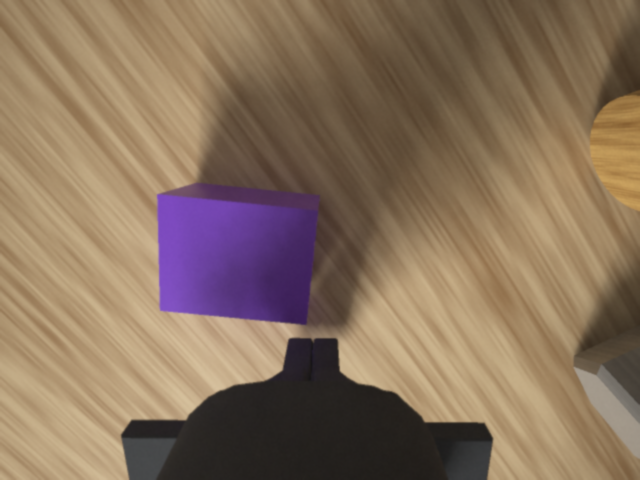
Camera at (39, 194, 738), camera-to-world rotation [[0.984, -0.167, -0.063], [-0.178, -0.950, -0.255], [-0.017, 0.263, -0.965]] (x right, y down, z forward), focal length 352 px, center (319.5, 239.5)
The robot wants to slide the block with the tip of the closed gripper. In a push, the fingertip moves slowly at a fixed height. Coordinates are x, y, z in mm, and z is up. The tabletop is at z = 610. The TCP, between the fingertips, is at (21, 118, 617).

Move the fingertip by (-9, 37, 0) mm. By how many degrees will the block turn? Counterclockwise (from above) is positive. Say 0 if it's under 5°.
6

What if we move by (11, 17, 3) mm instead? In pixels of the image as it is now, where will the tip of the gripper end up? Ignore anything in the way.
(334, 314)
